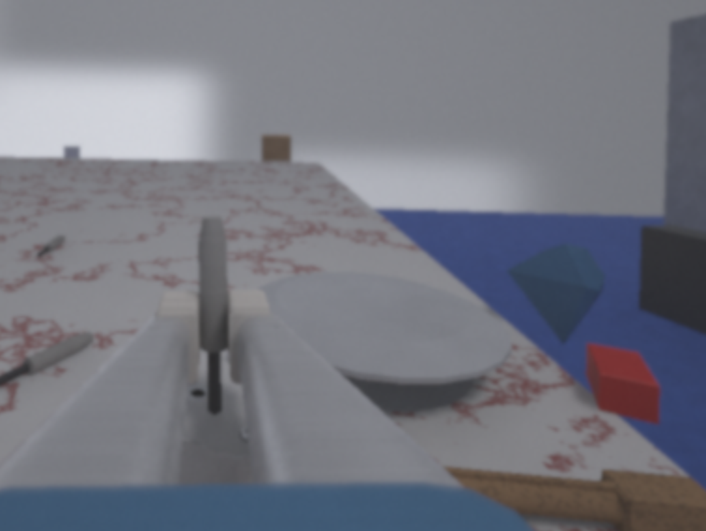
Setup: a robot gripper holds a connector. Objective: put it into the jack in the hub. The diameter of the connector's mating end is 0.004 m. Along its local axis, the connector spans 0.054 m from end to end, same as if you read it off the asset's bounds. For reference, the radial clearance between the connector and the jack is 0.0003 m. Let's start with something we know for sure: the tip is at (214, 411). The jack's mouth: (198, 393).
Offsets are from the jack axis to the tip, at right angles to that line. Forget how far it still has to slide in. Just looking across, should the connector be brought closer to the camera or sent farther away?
farther away
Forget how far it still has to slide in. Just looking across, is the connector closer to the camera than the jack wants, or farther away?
closer
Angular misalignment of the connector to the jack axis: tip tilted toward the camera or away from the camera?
Toward
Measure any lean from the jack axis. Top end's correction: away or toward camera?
toward
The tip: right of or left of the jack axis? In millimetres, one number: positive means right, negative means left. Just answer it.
+4.9
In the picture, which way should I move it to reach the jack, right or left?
left
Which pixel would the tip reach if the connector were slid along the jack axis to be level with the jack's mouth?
(214, 415)
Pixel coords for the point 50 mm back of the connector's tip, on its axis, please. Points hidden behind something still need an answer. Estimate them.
(212, 230)
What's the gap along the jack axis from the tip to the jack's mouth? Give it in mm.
1.1 mm
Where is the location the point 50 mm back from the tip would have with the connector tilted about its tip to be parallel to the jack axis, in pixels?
(216, 231)
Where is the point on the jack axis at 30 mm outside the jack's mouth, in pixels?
(199, 293)
